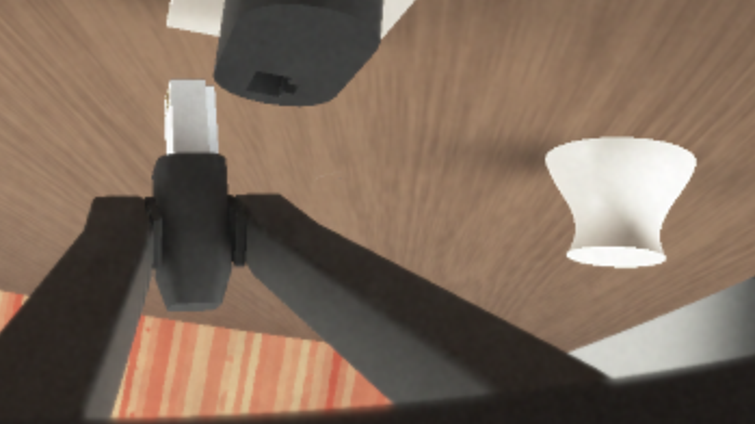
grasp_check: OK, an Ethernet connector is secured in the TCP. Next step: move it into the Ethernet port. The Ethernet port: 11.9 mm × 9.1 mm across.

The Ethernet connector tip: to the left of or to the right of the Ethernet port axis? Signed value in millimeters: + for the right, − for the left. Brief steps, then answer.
Leading end at (184, 89), Ethernet port at (268, 84)
Gap along the axis ≈ 3.2 mm
Pushed straight in, it lands at (186, 74)
Its miss has a component of 82.2 px to the left
Scale that way ≈ 5.19 px/mm
Offset = 82.2 / 5.19 = 15.8 mm
Answer: -15.8
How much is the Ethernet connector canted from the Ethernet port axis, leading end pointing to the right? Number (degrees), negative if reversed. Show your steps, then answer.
Leading end at (184, 89)
30 mm back along its center line: (191, 243)
If it were straight, that would be at (157, 242)
The difference has a component of 34.2 px to the right
At about 5.45 px/mm, that's 34.2 / 5.45 = 6.3 mm
Its tail end leans asin(6.3 / 30) = 12° that way, so its leading end points to the left
Answer: -12
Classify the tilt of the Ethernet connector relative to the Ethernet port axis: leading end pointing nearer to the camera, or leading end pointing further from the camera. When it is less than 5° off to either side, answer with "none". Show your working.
If it were straight, the Ethernet connector would be seen about 71° from end-on
It's seen about 69° from end-on
Its tail end leans 71 - 69 = 2° nearer to the camera, so its leading end points further from the camera
Answer: none
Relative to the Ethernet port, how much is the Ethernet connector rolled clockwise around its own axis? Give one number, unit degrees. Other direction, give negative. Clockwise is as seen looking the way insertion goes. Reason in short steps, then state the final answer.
Across its leading end, its midline runs from (161, 90) to (206, 89)
Matched to the Ethernet port, that would run from (161, 90) to (206, 89)
So it's rolled about 0°
Answer: 0
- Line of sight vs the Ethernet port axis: 70°
